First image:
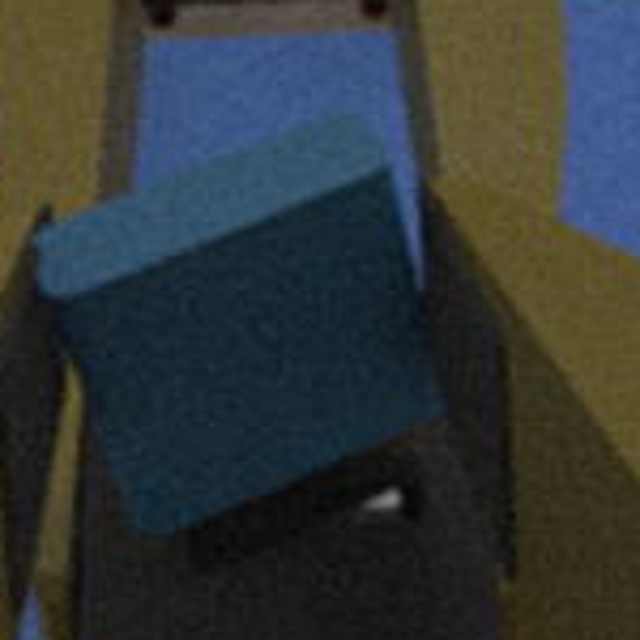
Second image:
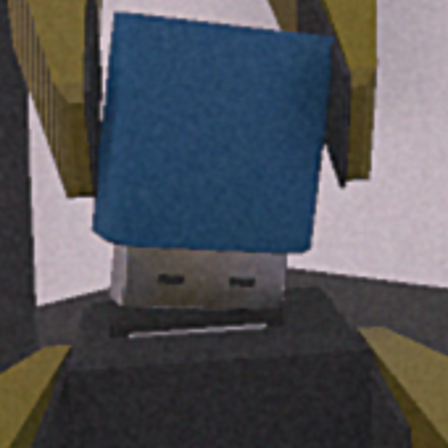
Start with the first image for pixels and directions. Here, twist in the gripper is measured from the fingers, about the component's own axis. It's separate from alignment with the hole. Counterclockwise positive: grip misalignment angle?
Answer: +16.4°

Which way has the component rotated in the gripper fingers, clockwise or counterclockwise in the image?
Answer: Counterclockwise

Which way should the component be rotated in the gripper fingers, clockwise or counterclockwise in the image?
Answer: Clockwise

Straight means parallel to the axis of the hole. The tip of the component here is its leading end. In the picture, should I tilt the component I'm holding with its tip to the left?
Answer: Yes

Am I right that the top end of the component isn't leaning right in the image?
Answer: Yes

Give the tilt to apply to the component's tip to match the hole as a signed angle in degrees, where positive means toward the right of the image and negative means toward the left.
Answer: -9.7°

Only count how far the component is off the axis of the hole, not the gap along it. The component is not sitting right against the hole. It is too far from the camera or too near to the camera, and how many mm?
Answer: Too near to the camera, by 2.6 mm.

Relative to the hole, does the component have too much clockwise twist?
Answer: No.

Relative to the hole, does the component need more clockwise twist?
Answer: Yes.

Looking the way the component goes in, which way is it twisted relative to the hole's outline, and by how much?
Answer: Counterclockwise, 16.4°
